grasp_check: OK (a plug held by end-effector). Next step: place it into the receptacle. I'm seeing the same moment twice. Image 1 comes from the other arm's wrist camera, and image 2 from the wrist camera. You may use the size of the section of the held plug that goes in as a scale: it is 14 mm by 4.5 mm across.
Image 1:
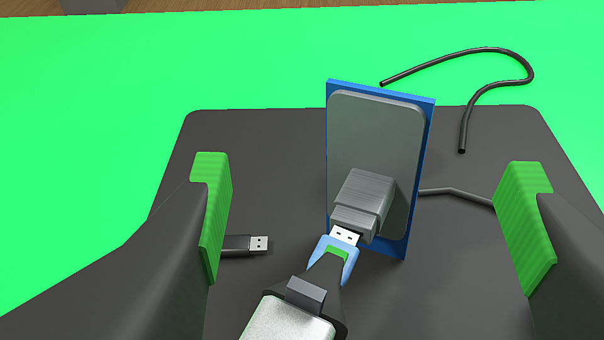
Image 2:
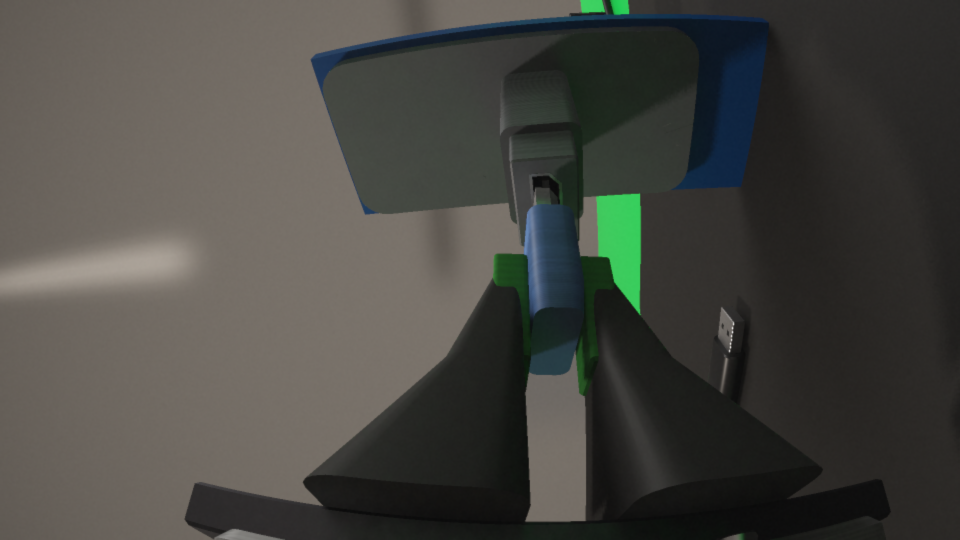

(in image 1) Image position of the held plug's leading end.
(346, 232)
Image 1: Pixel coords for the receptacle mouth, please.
(349, 231)
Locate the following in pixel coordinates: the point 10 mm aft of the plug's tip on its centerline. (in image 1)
(339, 246)
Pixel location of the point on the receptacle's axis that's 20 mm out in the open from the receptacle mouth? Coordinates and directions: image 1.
(335, 261)
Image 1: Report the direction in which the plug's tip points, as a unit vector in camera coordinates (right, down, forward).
[0.41, -0.63, 0.66]
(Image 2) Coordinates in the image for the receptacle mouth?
(547, 205)
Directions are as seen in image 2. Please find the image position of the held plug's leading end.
(543, 215)
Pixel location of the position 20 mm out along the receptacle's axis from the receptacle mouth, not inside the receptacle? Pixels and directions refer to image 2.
(554, 276)
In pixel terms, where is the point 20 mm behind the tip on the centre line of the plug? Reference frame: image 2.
(549, 288)
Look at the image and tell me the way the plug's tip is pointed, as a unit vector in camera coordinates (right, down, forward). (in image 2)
[0.04, -0.71, 0.70]
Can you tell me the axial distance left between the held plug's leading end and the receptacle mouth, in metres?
0.002
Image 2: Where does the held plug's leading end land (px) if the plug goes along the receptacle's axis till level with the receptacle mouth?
(543, 210)
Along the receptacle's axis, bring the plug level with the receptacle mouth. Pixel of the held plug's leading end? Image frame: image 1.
(347, 230)
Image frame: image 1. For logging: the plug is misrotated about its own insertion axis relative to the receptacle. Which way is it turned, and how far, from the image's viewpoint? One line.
clockwise 8 degrees
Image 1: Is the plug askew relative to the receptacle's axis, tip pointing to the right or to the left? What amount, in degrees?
0 degrees
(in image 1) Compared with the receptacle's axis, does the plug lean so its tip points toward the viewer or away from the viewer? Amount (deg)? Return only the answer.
0 degrees
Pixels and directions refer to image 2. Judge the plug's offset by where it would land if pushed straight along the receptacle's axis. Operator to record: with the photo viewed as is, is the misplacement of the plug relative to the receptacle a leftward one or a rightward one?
Leftward
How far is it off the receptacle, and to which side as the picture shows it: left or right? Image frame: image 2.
1 mm to the left
